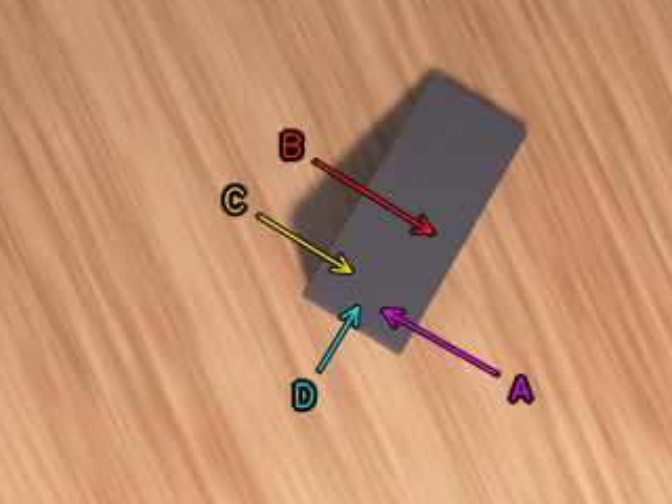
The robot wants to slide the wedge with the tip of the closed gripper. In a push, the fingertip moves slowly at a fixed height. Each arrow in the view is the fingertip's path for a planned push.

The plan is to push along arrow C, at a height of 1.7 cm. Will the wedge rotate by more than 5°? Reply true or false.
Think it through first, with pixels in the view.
The push goes from (259, 216) to (350, 271).
In the view, it goes mostly right.
The center of mass is at (400, 238).
The push's line passes below the center of mass.
Pushing right, below the center of mass, turns it counterclockwise.
Answer: true
